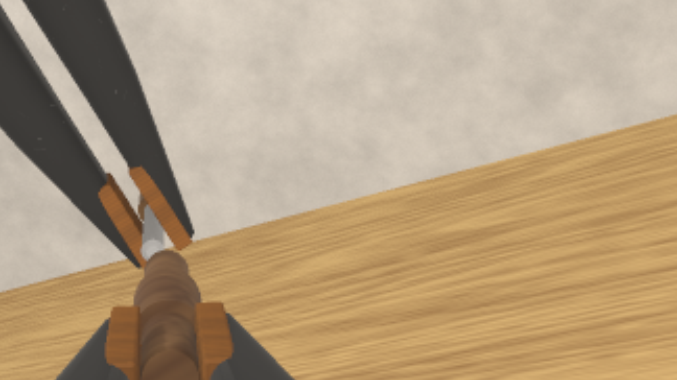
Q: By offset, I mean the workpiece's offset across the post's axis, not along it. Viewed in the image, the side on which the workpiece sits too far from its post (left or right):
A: Right
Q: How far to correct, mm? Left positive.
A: 3.4 mm
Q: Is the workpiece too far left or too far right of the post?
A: right
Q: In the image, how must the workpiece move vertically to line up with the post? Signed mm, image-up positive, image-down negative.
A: -2.0 mm
